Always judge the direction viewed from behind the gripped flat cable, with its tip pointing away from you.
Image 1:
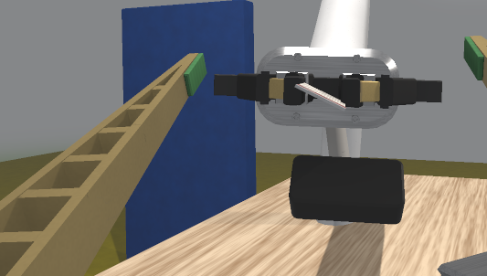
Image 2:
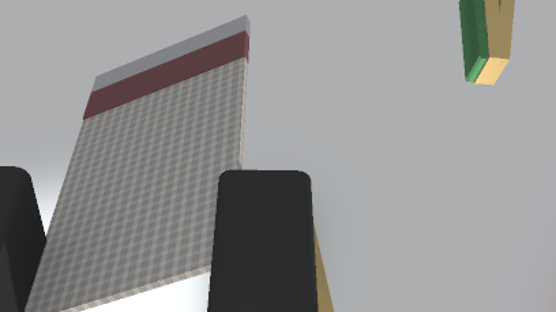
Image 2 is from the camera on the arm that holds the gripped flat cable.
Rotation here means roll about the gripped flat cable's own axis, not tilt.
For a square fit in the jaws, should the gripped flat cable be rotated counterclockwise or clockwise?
Clockwise

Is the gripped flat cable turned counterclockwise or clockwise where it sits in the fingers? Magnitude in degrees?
Counterclockwise, 24 deg
